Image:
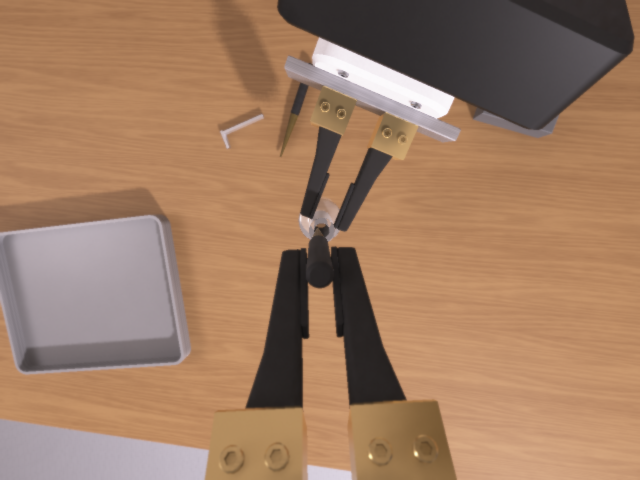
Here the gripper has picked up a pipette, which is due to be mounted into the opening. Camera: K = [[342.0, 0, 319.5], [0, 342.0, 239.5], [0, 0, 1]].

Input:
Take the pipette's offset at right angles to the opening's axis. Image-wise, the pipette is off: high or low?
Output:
High

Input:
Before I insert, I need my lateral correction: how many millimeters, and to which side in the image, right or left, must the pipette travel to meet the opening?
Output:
2 mm, right

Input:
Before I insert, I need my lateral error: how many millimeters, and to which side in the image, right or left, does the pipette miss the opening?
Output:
2 mm, left
